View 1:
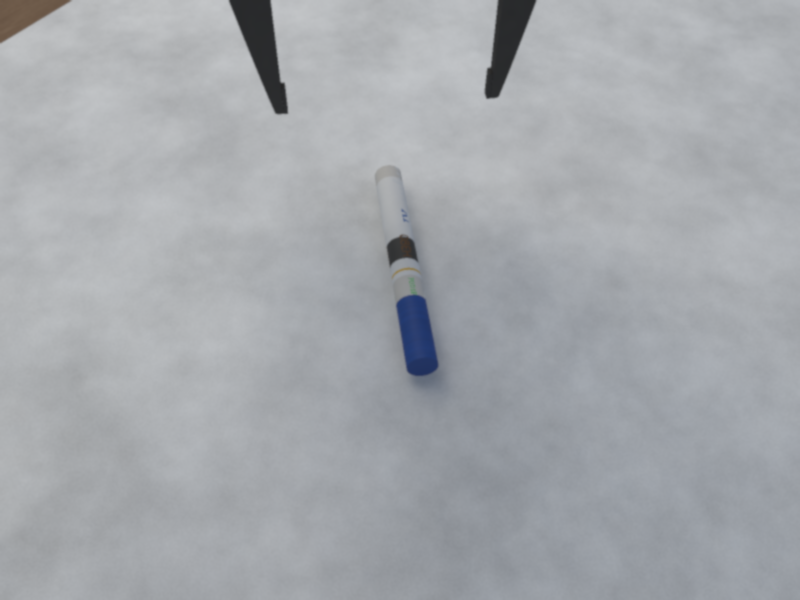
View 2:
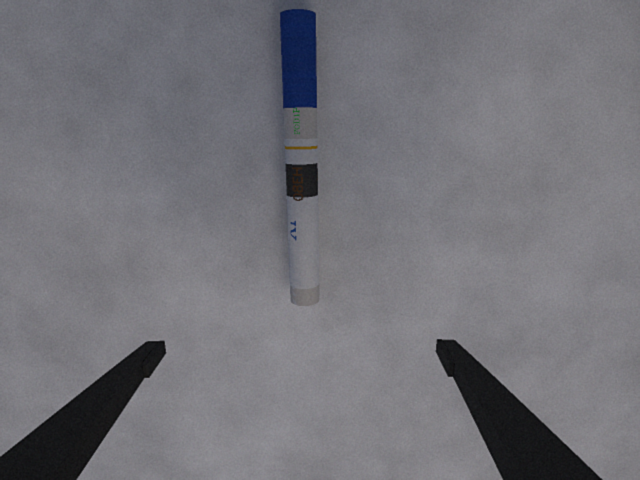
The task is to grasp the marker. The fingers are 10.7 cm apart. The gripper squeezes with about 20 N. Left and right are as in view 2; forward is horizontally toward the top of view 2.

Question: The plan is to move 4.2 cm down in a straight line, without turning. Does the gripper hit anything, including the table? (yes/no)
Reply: no
